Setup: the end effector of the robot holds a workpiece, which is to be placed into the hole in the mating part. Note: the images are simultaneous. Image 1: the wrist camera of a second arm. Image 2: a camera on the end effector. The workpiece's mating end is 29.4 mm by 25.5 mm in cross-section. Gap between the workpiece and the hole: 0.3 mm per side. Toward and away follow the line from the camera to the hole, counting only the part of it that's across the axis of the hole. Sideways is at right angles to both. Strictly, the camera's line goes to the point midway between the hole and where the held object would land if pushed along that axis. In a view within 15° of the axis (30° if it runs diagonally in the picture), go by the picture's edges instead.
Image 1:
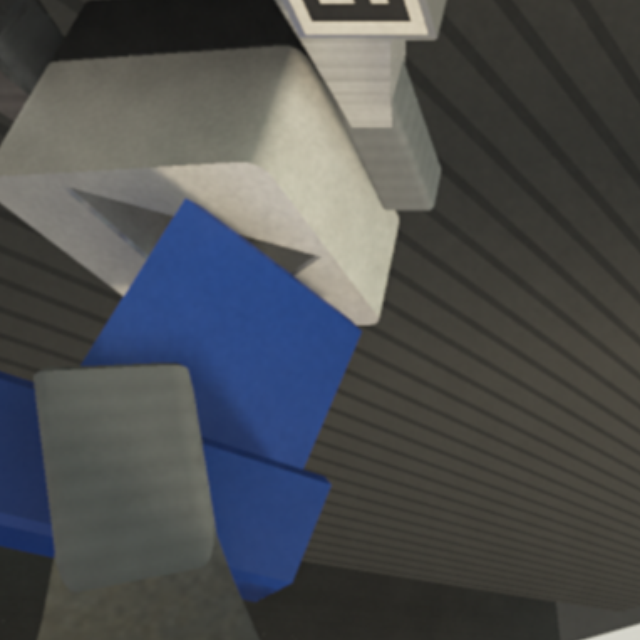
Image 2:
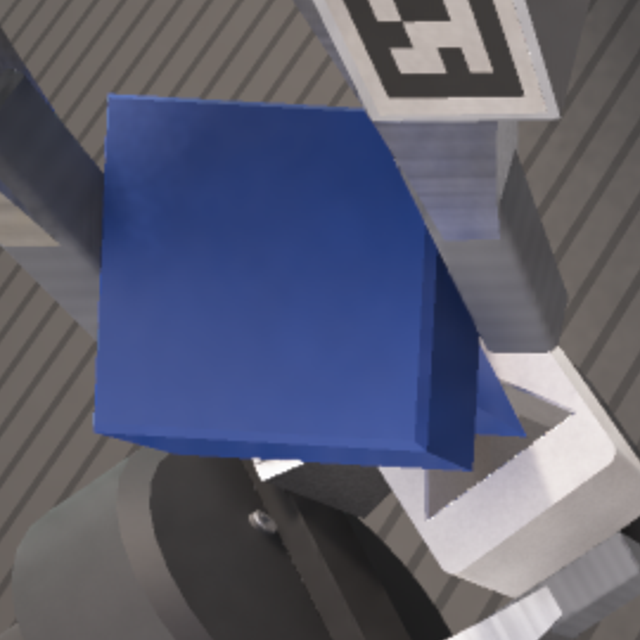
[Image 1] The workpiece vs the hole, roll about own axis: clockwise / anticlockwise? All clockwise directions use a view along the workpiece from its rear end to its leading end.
Clockwise
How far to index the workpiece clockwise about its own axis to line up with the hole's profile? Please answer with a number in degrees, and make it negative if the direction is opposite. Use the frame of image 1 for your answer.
-39
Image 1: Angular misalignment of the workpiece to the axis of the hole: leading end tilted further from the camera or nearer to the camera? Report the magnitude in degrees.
7° nearer
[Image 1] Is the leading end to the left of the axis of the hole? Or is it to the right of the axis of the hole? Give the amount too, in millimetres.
5.9 mm right
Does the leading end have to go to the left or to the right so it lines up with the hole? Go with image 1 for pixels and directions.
Left
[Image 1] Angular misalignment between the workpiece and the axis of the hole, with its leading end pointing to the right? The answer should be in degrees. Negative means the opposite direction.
+7
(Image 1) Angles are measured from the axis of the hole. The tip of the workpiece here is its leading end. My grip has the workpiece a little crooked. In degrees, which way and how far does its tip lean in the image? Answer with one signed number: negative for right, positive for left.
-7°
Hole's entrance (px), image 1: (208,262)
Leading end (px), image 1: (253,275)
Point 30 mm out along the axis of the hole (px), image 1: (146,435)
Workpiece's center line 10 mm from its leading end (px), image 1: (225,328)
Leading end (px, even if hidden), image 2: (446,383)
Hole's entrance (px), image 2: (474,425)
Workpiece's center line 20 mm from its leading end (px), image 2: (381,343)
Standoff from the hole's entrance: 2.5 mm
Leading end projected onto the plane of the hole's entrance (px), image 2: (454,389)
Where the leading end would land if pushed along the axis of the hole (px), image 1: (257,262)
